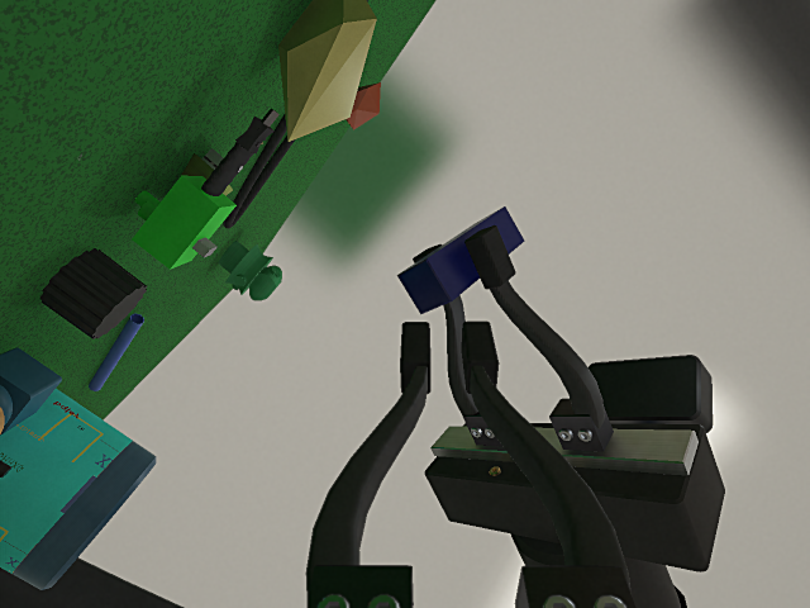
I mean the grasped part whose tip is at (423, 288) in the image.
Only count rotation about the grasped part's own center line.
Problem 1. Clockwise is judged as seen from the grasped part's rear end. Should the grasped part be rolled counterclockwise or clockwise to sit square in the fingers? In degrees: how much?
counterclockwise, 8.3°
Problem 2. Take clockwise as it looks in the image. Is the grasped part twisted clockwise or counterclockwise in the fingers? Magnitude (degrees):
counterclockwise, 8.3°
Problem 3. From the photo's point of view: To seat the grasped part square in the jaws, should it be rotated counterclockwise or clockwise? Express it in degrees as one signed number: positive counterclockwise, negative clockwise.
-8.3
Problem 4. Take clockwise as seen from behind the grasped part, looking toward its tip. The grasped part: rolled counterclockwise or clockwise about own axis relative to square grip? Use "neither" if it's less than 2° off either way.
clockwise
